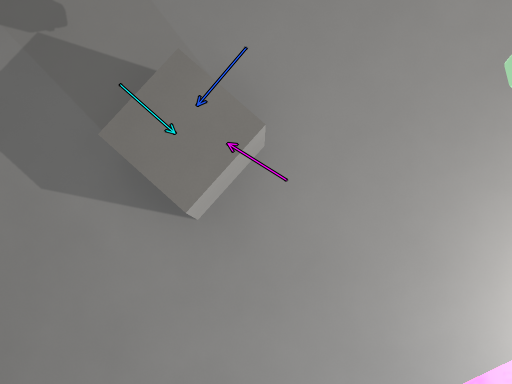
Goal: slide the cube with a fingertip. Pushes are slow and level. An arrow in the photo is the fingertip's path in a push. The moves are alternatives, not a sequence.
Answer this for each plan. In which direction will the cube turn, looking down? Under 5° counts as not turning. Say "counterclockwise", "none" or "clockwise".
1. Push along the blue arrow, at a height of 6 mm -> counterclockwise
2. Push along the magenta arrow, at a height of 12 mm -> counterclockwise
